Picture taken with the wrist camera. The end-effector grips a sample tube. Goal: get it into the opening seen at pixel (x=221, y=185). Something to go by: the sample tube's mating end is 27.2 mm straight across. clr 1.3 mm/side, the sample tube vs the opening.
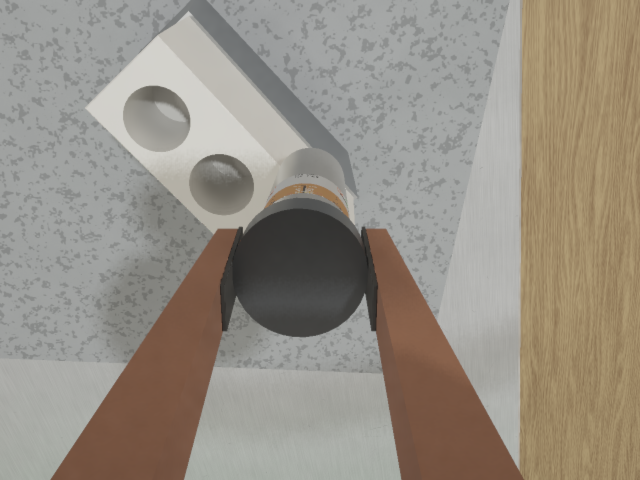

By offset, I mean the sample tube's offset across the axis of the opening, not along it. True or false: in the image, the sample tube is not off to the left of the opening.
True

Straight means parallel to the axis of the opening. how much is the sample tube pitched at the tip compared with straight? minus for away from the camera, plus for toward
-8.6°

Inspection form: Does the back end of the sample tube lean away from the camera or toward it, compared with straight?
The back end leans 8.6° toward the camera.

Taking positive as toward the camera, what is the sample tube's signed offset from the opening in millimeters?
+25.5 mm
